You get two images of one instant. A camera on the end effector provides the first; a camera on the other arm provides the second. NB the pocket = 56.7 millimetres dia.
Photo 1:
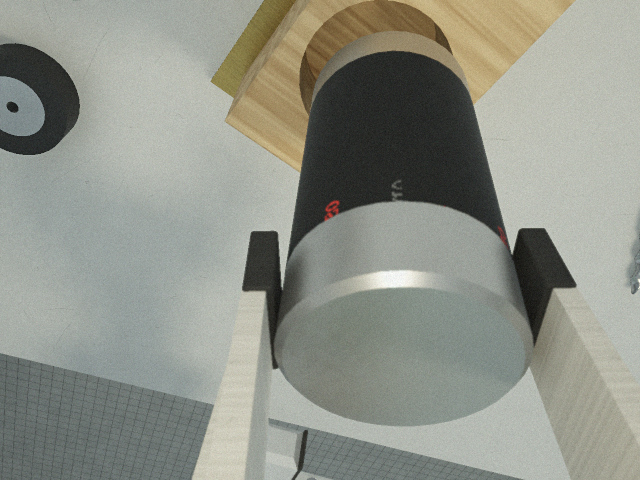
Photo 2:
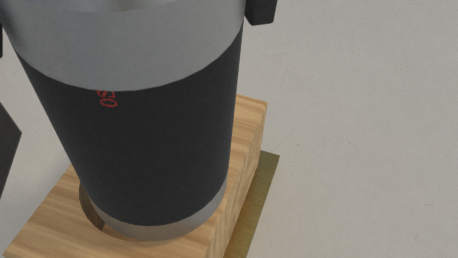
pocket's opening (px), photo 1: [376, 82]
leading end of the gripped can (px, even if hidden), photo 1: [389, 104]
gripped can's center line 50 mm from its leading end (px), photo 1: [393, 191]
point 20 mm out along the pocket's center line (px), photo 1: [380, 102]
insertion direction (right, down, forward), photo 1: [0.02, -0.57, 0.82]
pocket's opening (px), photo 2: [147, 181]
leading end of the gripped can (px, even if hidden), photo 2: [159, 176]
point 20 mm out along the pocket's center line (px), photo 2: [143, 150]
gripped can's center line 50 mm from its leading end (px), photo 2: [146, 100]
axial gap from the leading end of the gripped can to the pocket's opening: 8.3 mm
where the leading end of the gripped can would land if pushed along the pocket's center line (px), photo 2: [160, 188]
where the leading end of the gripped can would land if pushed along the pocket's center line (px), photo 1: [387, 96]

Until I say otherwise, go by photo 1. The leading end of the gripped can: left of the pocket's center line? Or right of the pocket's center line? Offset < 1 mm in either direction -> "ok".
right

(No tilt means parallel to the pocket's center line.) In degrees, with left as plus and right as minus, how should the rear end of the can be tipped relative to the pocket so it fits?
-4°

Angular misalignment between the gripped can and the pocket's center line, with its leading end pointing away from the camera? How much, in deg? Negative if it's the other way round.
-8

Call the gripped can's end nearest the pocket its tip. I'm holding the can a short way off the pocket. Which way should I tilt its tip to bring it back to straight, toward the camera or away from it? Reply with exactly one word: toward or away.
away

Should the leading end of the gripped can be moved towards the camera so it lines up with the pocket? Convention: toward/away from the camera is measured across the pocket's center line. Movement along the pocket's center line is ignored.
yes

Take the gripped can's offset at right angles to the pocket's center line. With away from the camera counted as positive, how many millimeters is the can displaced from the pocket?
6.1 mm
